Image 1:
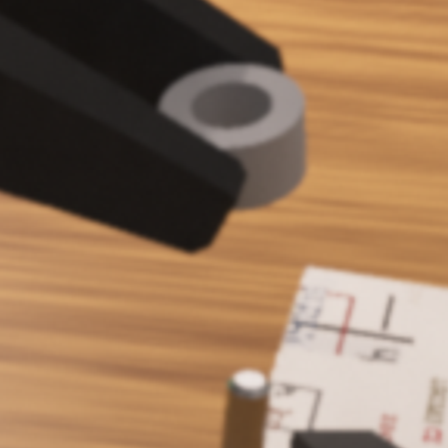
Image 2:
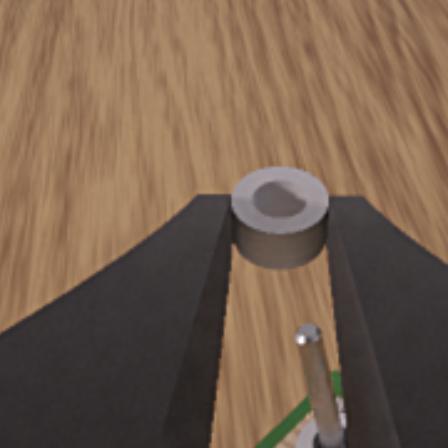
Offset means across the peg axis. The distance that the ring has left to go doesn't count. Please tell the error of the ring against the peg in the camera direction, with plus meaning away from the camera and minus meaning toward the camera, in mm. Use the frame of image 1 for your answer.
+1 mm

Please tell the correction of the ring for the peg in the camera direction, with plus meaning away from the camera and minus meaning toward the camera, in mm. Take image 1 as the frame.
-1 mm

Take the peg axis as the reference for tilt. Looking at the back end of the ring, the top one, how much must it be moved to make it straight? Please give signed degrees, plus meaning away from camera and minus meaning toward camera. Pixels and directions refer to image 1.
+9.3°

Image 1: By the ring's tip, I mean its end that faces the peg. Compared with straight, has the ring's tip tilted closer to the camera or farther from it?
Farther from the camera.

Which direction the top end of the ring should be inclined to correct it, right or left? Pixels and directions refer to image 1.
It should be inclined to the right.

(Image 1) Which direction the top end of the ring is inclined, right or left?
It is inclined to the left.

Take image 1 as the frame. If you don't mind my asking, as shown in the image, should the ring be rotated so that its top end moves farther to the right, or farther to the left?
Its top end should move 7.8° farther to the right.

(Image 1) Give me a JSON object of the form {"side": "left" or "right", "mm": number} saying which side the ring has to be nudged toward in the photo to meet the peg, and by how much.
{"side": "right", "mm": 5}

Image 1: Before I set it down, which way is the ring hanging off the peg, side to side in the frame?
Left
